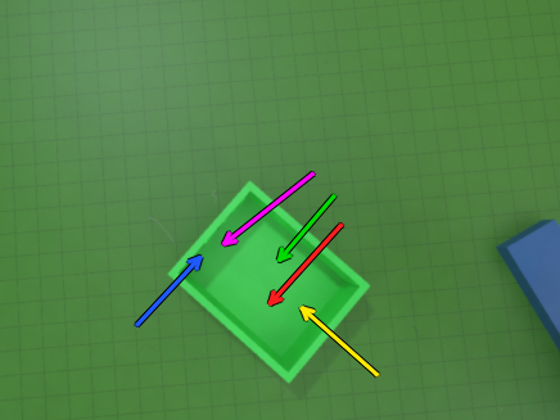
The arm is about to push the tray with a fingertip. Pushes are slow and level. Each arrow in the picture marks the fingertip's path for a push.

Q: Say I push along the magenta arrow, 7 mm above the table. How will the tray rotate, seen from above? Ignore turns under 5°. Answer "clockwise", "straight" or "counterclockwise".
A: counterclockwise
